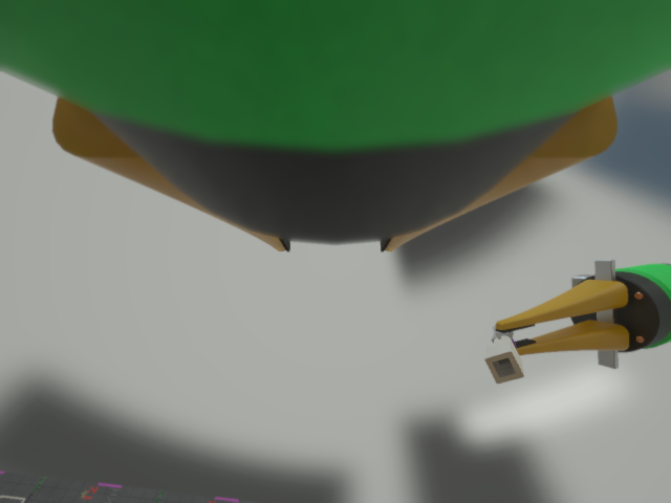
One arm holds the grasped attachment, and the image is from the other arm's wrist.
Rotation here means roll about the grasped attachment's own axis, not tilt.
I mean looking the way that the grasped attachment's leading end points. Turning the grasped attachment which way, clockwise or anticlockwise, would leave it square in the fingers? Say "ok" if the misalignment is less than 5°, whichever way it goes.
Anticlockwise
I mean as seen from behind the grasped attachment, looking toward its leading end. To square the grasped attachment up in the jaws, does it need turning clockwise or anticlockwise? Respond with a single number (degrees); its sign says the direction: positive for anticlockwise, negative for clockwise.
+23
